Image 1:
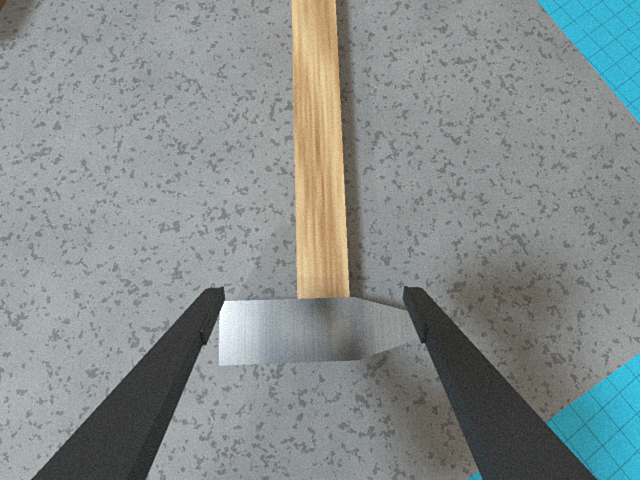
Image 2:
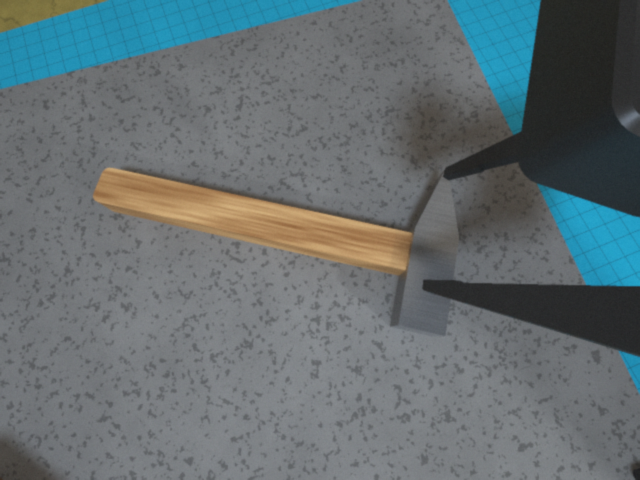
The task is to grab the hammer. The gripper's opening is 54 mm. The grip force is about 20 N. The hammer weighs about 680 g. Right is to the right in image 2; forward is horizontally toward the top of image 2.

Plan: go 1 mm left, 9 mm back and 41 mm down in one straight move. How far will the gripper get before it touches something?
All the way
